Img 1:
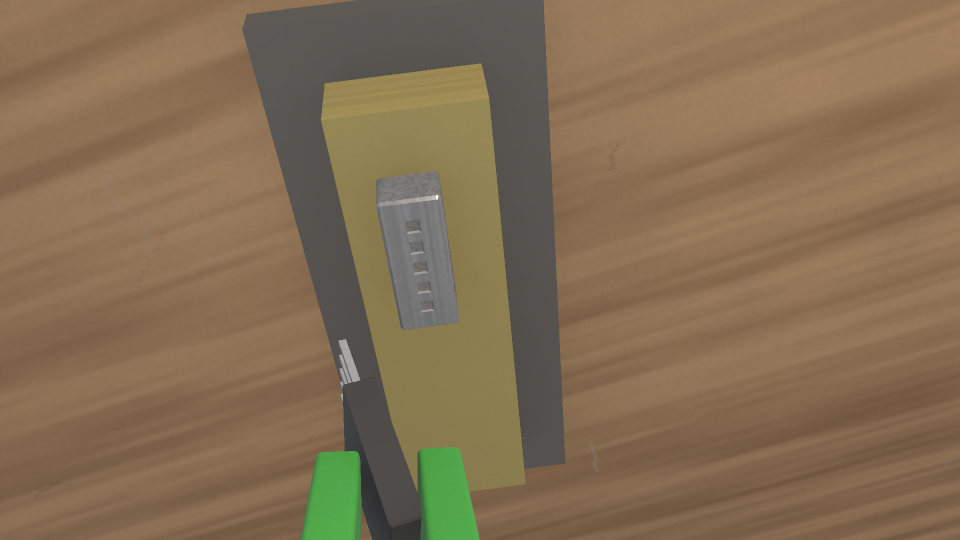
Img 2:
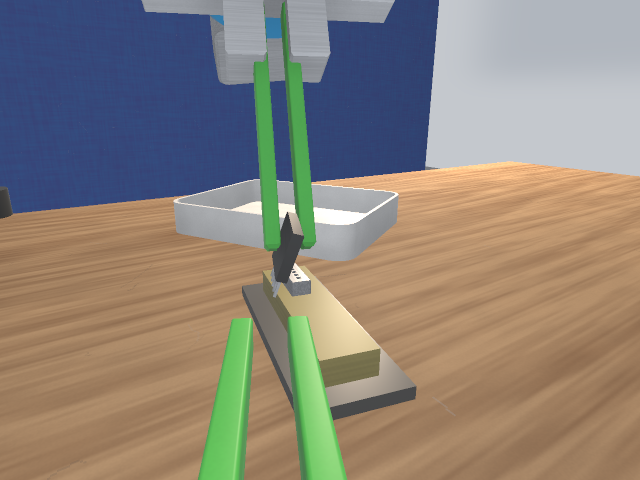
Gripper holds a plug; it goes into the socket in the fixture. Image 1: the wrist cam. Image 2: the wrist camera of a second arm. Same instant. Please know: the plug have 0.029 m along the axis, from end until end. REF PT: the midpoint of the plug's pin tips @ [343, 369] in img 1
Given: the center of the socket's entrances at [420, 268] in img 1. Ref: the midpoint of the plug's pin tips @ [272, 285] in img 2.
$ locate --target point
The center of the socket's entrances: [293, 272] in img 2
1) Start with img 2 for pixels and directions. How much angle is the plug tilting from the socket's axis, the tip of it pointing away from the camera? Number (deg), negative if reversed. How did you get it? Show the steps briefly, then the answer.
If it were straight, the plug would be seen about 66° from end-on
It's seen about 57° from end-on
Its tail end leans 66 - 57 = 9° nearer to the camera, so its tip points further from the camera
Answer: 9

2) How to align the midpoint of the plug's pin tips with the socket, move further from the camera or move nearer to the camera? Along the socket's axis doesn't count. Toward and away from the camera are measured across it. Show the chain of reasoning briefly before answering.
Img 2: tip at [272, 285], socket at [293, 272]
Img 1: tip at [343, 369], socket at [420, 268]
Let g be the gap along the axis, d the offset away from img 2's camera, and s the offset to the right in img 2
s ≈ -9.0 mm
In img 2 it looks -5.4 mm out along the axis: 0.93 g + 0.38 d + 0.01 s = -5.4
In img 1 it looks 14.2 mm out along the axis: 0.62 g - 0.77 d + 0.14 s = 14.2
Solving: g = 1.9 mm, d = -18.6 mm
Answer: Further

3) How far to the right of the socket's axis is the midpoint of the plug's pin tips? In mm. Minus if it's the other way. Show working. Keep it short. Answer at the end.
Tip at [272, 285], socket at [293, 272]
Gap along the axis ≈ 1.8 mm
Pushed straight in, it lands at [273, 289]
Its miss has a component of 21.2 px to the left
Scale that way ≈ 2.36 px/mm
Offset = 21.2 / 2.36 = 9.0 mm
Answer: -9.0

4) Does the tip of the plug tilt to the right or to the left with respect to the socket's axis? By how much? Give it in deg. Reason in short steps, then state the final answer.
Tip at [272, 285]
20 mm back along its center line: [288, 243]
If it were straight, that would be at [271, 238]
The difference has a component of 16.2 px to the right
At about 2.61 px/mm, that's 16.2 / 2.61 = 6.2 mm
Its tail end leans asin(6.2 / 20) = 18° that way, so its tip points to the left
Answer: 18° left

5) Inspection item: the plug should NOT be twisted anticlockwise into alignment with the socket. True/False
False

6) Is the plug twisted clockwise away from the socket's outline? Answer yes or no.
Yes
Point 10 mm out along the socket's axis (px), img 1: [423, 316]
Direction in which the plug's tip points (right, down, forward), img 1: [-0.36, -0.73, 0.58]
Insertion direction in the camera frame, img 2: [-0.01, 0.96, 0.29]
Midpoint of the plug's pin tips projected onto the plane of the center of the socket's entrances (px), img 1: [343, 361]

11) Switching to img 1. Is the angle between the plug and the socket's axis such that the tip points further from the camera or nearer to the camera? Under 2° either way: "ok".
Nearer

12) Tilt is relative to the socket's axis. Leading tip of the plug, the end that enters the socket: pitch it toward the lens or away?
Away
